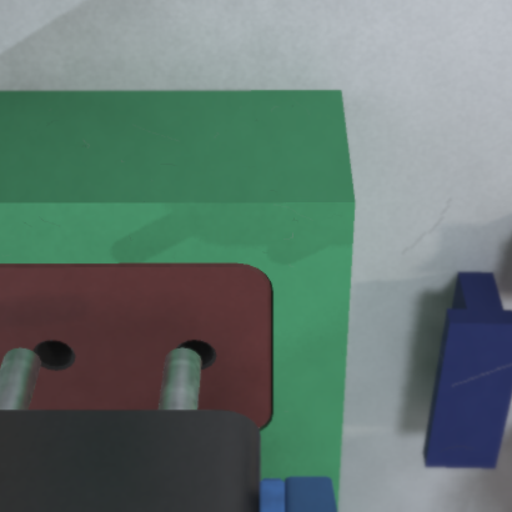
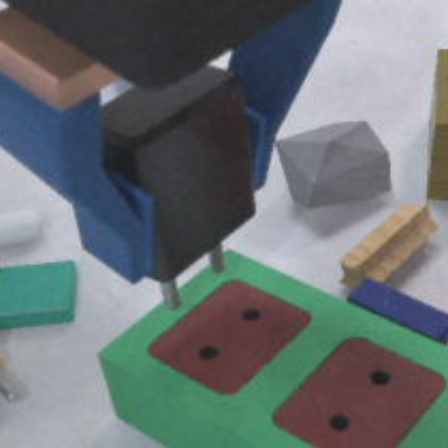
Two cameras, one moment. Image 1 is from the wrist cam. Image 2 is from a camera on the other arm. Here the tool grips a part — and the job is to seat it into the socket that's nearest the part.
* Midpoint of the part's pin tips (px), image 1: (103, 358)
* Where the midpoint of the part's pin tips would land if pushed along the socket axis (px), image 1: (116, 294)
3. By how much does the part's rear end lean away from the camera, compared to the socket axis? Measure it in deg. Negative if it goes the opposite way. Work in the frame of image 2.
+1
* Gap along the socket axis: 11 mm
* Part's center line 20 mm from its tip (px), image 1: (73, 498)
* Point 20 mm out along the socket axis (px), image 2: (223, 277)
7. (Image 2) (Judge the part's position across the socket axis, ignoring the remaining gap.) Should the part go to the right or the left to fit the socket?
It should go to the right.
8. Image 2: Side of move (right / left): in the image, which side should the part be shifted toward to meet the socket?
Right
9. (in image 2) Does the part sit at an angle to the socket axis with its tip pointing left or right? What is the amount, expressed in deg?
Right, 1°
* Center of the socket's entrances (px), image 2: (230, 333)
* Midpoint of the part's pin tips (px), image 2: (196, 288)
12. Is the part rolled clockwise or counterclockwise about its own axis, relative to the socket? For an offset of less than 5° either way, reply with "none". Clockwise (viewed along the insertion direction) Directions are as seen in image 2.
none
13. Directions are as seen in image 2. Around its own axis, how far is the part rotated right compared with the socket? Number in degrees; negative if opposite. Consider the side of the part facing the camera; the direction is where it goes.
0
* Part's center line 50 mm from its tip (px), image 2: (164, 114)
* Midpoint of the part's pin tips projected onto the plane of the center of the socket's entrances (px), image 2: (201, 318)
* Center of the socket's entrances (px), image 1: (124, 355)
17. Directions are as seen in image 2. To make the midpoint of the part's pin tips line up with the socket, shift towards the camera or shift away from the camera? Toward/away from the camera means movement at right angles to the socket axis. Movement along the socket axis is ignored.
Towards
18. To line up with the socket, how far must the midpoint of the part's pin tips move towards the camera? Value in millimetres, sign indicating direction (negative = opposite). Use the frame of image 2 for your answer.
+8
